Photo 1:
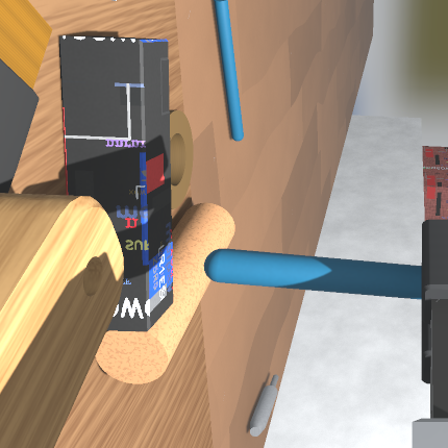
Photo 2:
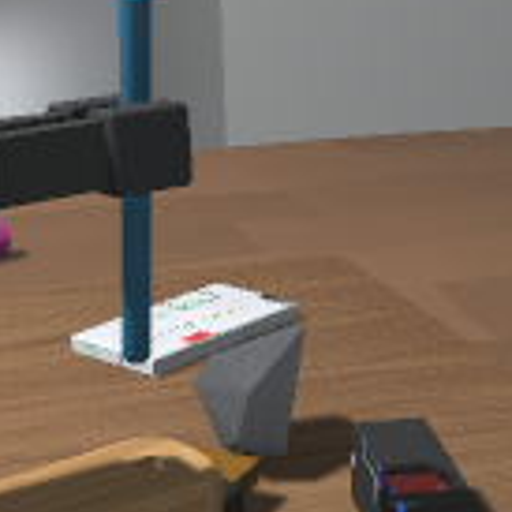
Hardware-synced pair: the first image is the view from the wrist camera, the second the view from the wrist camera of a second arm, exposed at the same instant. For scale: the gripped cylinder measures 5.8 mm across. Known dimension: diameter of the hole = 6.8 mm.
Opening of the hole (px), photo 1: [93, 276]
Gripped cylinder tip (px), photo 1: [204, 263]
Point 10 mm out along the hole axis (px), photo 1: [151, 278]
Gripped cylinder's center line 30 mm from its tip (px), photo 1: [380, 279]
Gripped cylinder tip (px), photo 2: [136, 363]
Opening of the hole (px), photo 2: [152, 462]
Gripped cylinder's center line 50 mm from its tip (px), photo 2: [135, 113]
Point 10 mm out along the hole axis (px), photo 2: [150, 416]
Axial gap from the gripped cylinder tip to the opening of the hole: 19.7 mm
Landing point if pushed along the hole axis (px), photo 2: [141, 455]
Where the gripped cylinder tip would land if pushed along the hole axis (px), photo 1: [86, 259]
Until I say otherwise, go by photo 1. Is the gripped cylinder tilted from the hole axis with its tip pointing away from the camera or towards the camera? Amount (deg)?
Towards, 4°
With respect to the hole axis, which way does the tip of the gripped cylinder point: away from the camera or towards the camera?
Towards
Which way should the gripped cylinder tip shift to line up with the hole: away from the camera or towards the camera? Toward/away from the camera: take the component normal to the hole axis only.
Away
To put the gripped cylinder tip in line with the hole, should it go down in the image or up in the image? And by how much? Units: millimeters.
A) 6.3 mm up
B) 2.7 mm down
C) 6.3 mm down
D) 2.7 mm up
B
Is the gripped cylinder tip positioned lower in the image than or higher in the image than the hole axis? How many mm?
Higher, 2.7 mm
